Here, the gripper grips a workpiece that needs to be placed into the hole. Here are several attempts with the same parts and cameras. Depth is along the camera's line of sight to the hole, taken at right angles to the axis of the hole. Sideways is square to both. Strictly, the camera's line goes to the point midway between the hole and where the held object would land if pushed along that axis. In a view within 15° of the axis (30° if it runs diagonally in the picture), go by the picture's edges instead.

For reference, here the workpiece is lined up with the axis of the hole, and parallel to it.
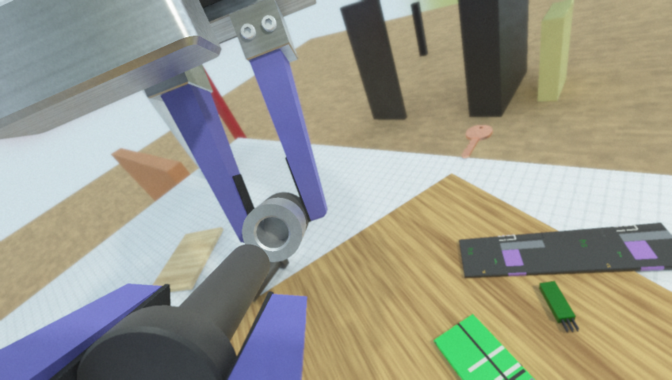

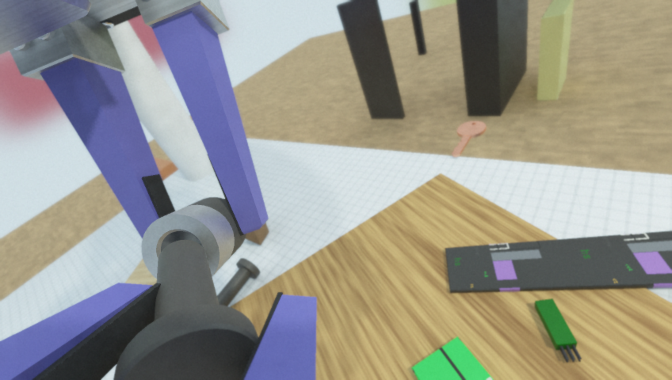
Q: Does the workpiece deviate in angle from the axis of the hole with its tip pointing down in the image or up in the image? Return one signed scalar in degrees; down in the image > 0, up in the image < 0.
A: -21
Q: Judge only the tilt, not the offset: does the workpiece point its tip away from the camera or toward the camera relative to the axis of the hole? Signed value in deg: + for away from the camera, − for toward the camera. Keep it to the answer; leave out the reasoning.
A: 22

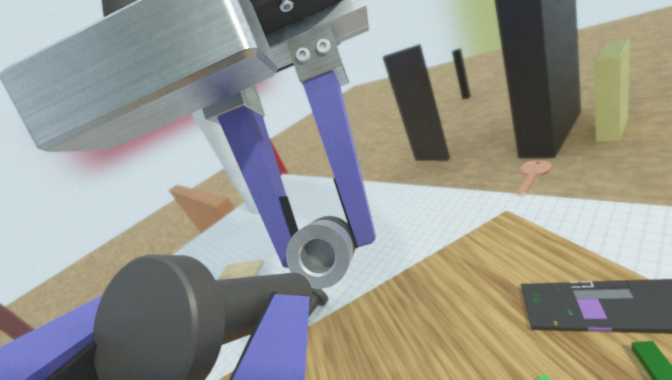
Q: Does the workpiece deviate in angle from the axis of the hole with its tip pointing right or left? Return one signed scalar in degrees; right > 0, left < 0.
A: 13
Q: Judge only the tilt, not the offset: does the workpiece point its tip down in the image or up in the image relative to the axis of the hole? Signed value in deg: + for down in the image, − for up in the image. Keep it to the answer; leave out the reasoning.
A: 14
